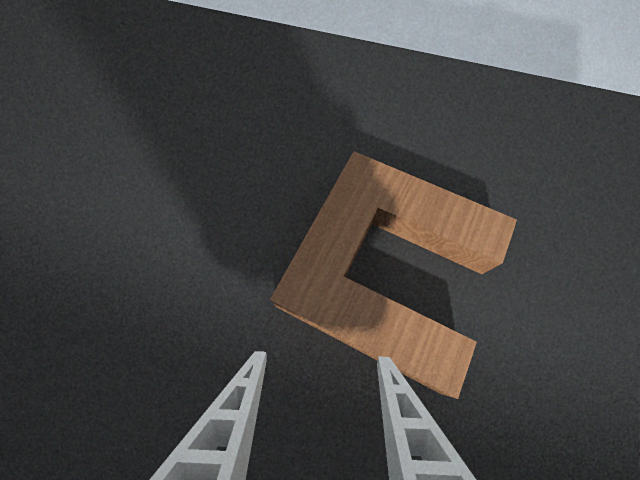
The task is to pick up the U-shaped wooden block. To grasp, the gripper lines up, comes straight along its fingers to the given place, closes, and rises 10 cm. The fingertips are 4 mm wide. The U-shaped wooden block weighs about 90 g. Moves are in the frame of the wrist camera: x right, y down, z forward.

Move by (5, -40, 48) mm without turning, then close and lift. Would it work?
No
